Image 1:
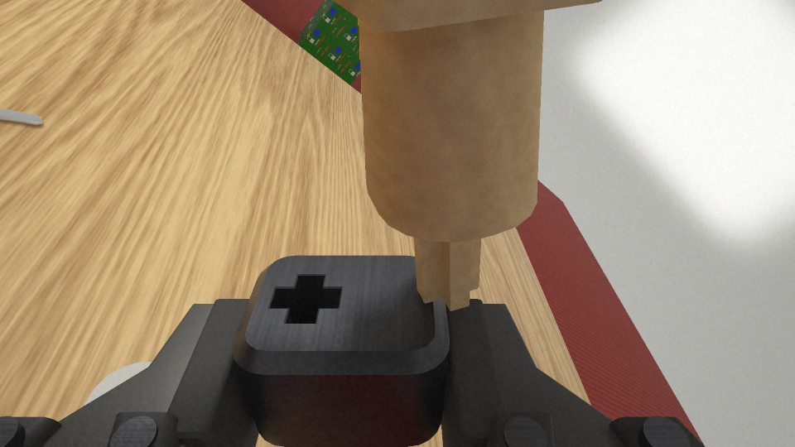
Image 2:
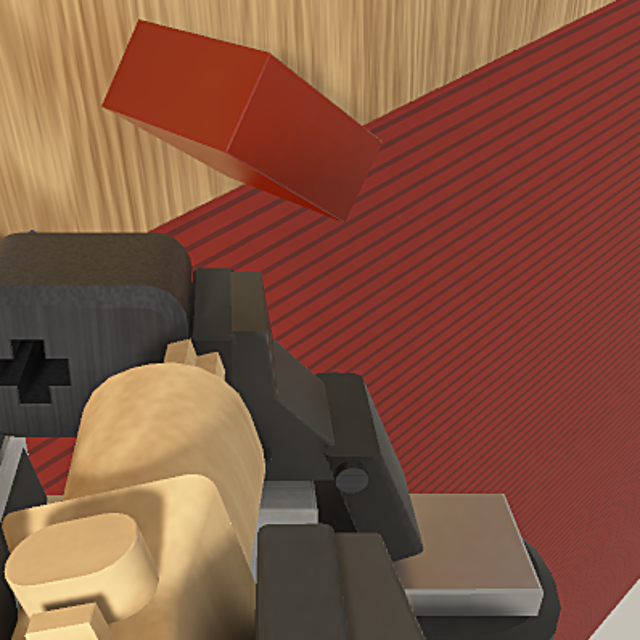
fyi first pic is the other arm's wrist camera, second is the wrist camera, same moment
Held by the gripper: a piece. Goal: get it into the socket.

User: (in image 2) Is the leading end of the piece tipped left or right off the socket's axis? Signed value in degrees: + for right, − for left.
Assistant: 4

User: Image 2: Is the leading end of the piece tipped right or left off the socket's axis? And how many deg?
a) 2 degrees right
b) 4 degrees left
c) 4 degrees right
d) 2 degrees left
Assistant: c
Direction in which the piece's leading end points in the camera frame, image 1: [0.07, 0.82, 0.57]
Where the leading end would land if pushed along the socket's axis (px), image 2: [190, 366]

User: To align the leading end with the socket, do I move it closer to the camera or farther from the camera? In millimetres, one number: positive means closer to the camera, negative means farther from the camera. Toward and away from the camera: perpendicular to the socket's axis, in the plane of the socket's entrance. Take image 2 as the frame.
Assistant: -6

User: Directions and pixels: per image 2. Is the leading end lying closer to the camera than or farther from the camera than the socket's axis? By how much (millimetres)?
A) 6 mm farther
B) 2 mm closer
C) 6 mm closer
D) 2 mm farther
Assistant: C
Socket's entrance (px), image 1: [306, 297]
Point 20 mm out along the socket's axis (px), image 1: [285, 168]
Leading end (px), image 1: [447, 289]
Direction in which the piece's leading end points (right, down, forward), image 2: [0.06, -0.51, 0.86]
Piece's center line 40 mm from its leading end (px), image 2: [140, 618]

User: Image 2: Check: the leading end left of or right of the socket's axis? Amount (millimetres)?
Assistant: Right, 19 mm

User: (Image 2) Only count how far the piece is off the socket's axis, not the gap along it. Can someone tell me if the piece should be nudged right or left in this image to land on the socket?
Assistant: It should be nudged left.
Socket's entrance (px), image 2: [31, 373]
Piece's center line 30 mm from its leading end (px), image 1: [446, 72]
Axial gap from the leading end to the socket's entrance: 0 mm
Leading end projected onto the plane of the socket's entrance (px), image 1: [447, 292]
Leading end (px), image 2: [190, 367]

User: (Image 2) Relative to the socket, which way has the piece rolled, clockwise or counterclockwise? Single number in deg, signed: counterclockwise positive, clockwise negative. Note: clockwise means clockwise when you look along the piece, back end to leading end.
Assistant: 18

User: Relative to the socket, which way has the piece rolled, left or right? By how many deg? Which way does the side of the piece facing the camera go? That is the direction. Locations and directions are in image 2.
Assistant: Left, 18 degrees
